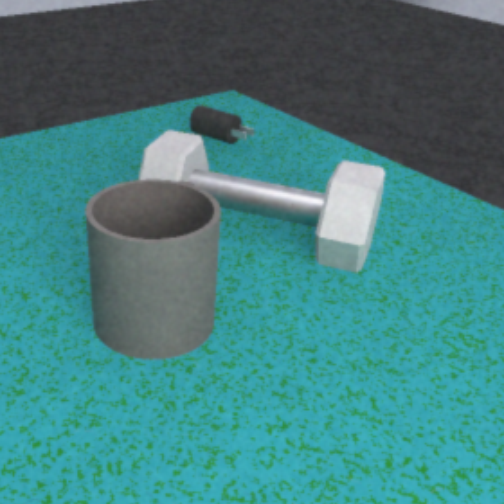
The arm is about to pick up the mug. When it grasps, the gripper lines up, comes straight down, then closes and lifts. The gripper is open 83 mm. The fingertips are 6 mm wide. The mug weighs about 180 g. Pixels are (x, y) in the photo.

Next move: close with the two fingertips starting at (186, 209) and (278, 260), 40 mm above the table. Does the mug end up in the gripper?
No
